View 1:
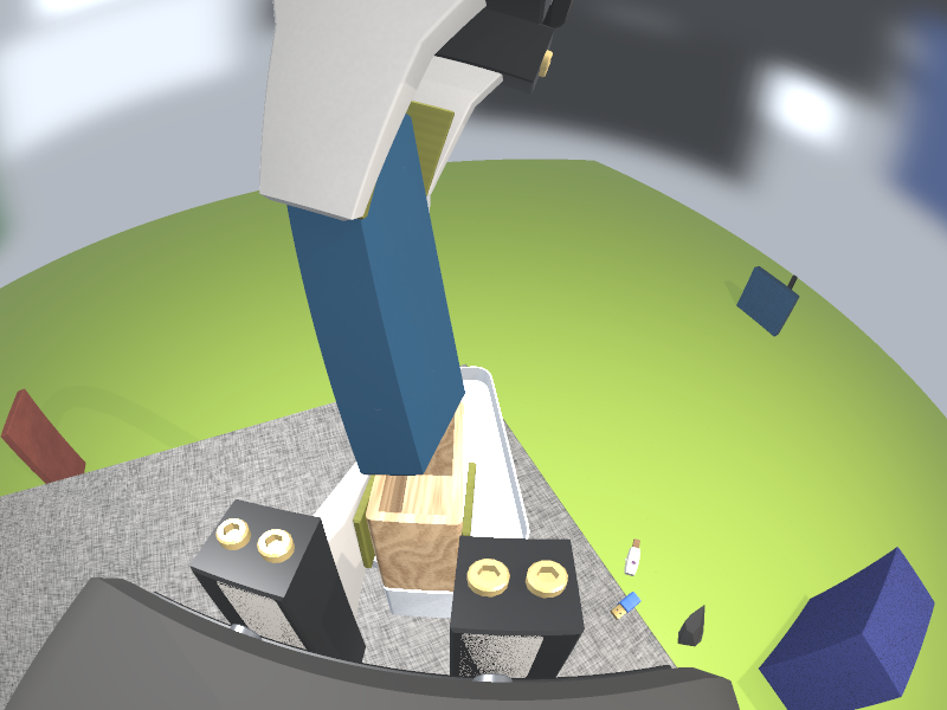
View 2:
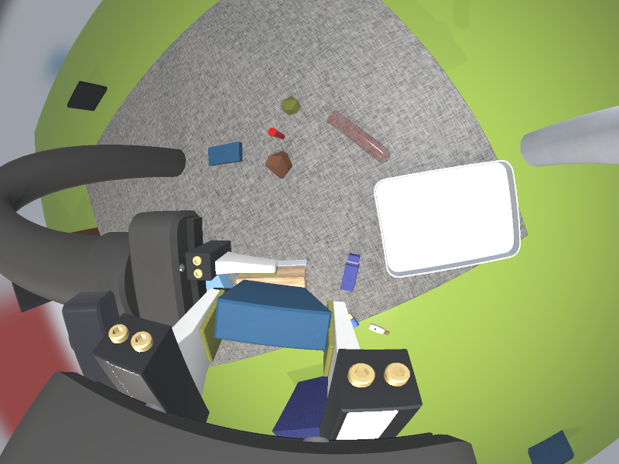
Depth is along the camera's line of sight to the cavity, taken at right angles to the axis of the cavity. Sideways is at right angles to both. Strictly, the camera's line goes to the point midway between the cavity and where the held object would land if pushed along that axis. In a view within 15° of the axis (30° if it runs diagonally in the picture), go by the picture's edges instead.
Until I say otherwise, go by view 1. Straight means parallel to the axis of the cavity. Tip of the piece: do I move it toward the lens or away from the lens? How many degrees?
Away from the lens, 12°

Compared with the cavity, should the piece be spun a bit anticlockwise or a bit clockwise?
anticlockwise

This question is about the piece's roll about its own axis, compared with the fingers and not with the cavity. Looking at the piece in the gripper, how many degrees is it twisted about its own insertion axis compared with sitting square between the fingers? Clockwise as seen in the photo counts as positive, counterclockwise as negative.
3°

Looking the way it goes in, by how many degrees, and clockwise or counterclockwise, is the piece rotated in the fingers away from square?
It's rotated 3° clockwise away from square.

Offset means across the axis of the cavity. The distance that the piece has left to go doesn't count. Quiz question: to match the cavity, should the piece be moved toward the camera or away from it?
Toward it

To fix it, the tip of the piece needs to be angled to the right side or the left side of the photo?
It needs to be angled to the left side.
